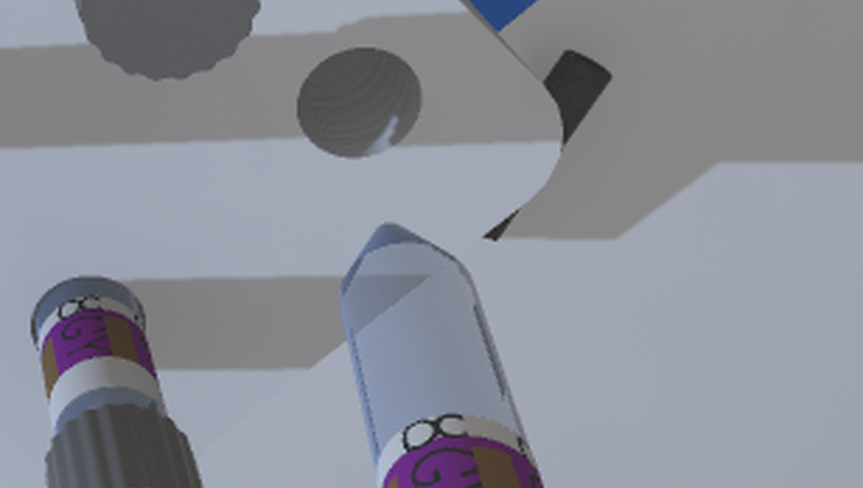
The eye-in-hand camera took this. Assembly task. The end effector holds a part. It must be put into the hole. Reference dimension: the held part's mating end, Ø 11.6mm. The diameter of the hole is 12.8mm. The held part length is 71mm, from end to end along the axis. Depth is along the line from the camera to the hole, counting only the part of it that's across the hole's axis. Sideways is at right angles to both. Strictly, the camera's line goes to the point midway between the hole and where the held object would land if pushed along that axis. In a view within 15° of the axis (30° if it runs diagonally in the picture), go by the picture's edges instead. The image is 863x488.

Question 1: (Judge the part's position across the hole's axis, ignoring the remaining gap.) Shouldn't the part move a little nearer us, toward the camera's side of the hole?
Yes

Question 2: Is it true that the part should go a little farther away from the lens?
No

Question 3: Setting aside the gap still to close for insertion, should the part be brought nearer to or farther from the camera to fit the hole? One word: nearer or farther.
nearer

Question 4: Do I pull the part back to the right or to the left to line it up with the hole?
right

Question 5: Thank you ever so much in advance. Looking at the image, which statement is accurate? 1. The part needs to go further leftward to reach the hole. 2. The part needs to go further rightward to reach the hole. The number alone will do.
2

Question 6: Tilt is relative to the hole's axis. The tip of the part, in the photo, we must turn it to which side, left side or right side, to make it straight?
left
